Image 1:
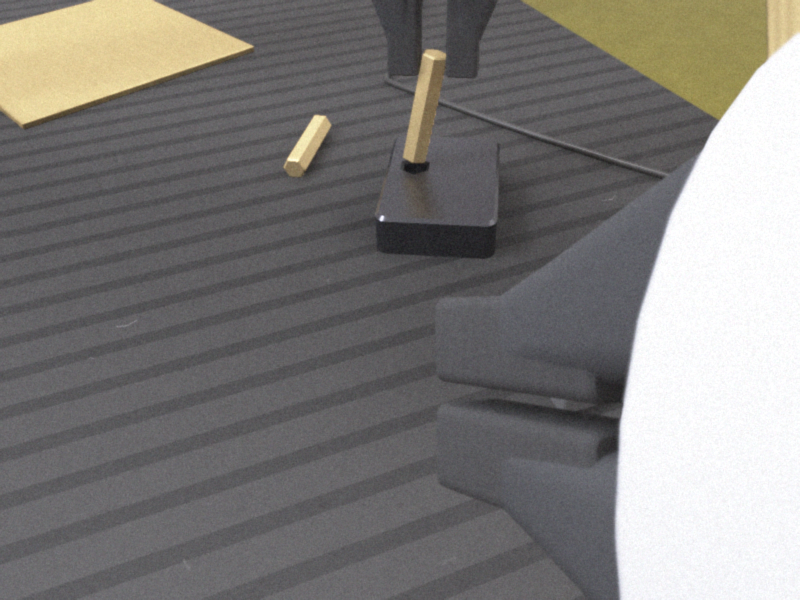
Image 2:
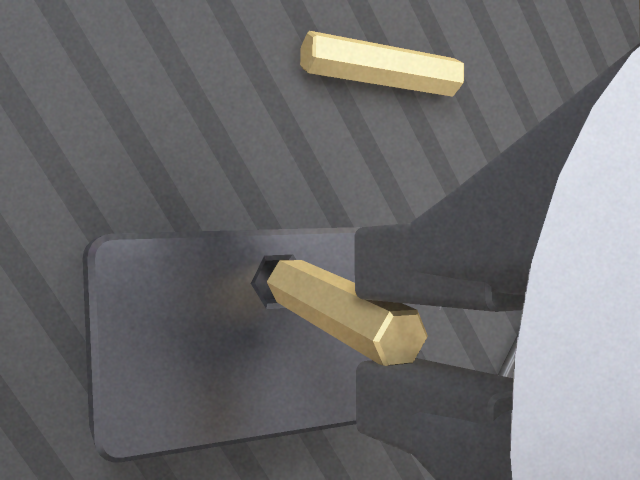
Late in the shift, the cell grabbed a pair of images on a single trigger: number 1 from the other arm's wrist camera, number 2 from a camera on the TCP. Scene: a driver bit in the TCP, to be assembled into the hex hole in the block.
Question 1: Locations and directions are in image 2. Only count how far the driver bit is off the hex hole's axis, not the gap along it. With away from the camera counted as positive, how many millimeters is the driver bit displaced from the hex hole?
0.6 mm
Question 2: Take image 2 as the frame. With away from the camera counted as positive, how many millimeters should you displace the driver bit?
-0.6 mm
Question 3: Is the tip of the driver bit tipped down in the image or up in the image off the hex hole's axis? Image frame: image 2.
up
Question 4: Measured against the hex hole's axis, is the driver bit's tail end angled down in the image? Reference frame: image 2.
yes
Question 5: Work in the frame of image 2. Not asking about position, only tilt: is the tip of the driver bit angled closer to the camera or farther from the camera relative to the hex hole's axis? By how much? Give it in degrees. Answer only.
5 degrees closer
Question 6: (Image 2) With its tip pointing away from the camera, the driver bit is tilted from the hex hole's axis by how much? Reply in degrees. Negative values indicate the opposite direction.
-5
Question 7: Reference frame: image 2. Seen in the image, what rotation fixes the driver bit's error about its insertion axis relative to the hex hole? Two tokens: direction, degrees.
anticlockwise 2
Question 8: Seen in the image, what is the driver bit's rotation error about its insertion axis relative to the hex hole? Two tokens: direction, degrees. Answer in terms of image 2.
clockwise 2
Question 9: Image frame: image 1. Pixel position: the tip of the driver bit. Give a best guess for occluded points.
(414, 158)
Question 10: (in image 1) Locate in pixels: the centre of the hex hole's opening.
(415, 165)
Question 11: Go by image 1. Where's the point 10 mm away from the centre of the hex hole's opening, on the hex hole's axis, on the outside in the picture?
(414, 141)
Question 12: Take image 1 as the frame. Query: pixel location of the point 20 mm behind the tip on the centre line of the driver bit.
(424, 108)
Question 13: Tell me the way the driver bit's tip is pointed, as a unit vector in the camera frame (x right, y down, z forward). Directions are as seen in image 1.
[-0.17, 0.78, 0.60]
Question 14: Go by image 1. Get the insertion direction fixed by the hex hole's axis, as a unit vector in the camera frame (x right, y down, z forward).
[0.02, 0.77, 0.64]
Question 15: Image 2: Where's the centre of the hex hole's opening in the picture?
(279, 281)
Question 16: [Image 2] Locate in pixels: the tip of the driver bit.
(288, 280)
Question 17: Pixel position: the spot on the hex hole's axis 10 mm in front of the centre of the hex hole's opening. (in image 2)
(298, 283)
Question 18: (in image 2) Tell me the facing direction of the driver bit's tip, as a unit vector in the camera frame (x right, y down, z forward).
[-0.46, -0.17, 0.87]
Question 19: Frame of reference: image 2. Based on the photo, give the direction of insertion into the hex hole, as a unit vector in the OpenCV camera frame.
[-0.40, 0.01, 0.92]
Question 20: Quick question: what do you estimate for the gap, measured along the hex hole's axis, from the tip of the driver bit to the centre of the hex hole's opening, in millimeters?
2.8
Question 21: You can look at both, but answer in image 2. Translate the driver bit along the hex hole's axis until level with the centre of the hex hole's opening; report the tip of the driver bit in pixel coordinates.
(283, 280)
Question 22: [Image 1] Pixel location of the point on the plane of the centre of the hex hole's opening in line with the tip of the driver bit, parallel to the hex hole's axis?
(414, 164)
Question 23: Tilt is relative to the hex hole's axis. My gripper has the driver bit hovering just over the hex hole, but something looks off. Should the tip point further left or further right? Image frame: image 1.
Further right.
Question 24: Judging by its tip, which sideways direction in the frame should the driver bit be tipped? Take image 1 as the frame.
Right
